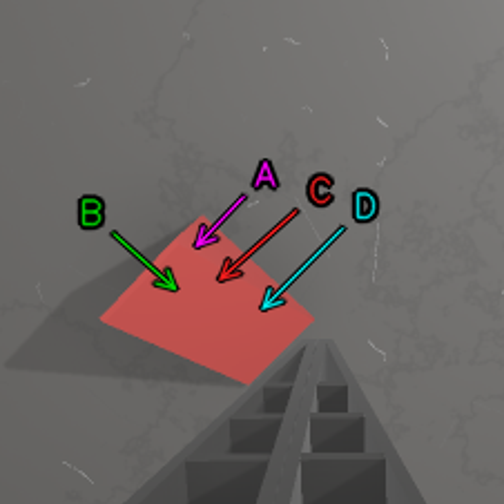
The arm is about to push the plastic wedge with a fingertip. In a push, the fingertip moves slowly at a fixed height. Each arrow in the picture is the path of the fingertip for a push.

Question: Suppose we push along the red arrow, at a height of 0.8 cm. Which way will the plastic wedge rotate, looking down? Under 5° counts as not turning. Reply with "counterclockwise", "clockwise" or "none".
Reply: none
